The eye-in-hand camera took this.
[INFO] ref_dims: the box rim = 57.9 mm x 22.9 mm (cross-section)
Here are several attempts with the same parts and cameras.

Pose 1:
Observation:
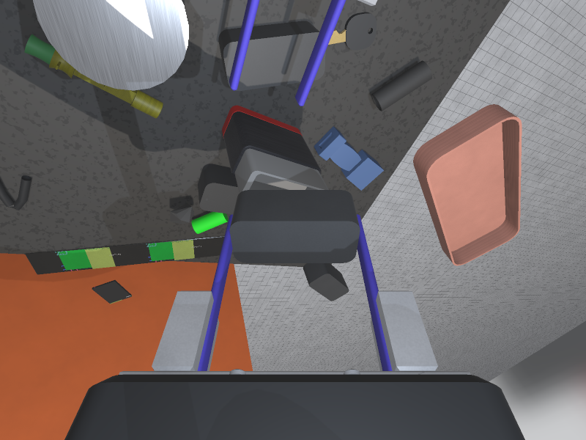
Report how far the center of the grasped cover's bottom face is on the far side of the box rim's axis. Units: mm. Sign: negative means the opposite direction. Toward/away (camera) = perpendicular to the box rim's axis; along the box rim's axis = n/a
-8
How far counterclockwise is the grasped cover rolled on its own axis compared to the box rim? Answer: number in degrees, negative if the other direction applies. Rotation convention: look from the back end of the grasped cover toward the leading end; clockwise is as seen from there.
+28
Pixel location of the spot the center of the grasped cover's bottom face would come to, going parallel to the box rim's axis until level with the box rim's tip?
(284, 185)

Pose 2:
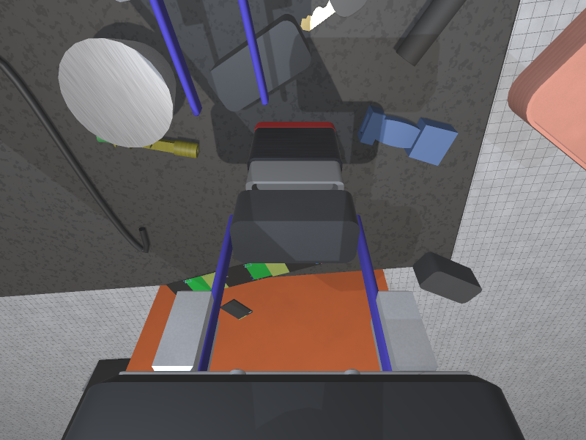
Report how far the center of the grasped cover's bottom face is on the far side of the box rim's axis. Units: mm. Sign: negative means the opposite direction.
0
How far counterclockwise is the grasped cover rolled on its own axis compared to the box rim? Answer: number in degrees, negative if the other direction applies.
0
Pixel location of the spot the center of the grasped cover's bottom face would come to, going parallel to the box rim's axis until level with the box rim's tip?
(294, 197)

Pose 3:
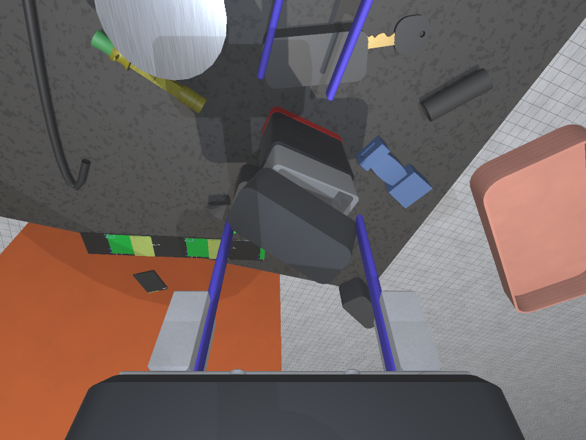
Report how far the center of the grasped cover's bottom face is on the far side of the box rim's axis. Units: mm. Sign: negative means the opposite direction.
0
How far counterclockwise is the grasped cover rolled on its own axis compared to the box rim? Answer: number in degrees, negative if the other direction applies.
-1
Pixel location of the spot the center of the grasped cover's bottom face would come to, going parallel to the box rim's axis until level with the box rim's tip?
(299, 197)
